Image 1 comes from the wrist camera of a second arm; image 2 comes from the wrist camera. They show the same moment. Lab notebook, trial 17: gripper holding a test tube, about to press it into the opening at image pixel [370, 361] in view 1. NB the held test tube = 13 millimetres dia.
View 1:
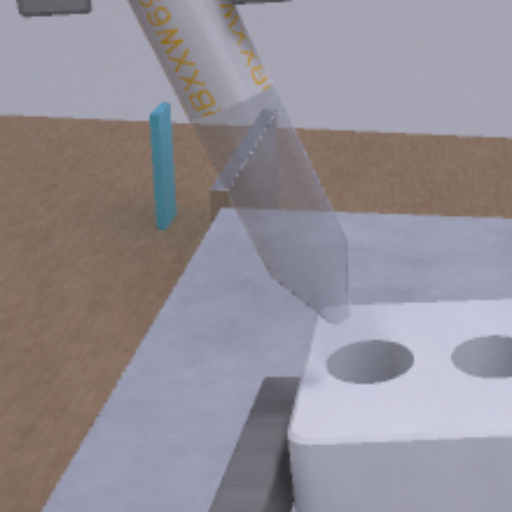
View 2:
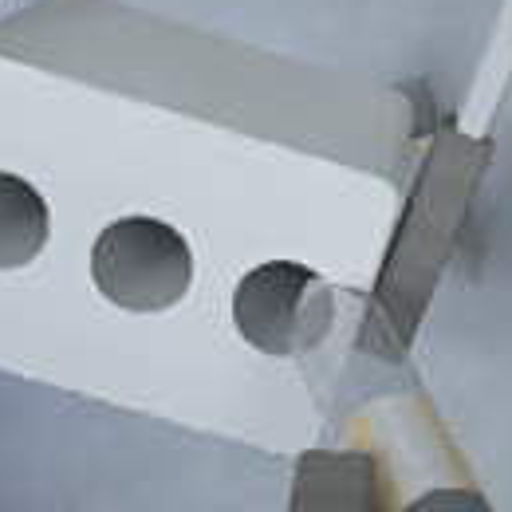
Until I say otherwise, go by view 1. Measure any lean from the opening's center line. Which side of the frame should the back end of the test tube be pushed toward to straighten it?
Right

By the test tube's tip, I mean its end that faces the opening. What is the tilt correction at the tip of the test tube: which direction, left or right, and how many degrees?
Left, 20°

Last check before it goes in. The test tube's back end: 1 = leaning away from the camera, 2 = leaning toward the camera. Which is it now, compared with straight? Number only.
1

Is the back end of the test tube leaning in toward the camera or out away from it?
away

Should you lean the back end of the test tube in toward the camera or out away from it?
toward

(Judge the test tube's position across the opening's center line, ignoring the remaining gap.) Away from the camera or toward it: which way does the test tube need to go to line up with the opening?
away

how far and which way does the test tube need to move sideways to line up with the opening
4.5 mm right

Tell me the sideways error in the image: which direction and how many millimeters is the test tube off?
Left, 4.5 mm
